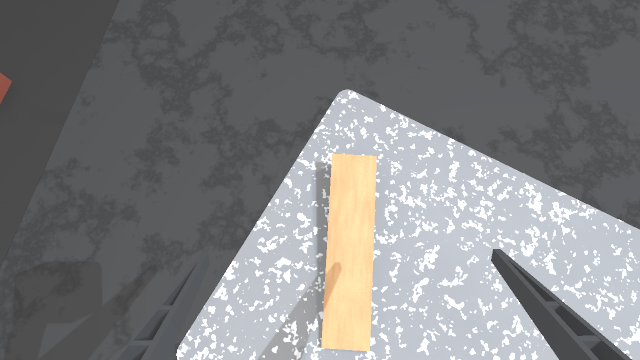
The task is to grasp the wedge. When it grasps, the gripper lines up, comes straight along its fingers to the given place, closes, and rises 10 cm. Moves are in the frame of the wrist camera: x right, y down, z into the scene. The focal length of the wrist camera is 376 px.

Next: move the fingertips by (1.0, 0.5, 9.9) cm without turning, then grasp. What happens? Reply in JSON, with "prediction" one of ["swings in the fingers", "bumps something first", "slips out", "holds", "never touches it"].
{"prediction": "holds"}
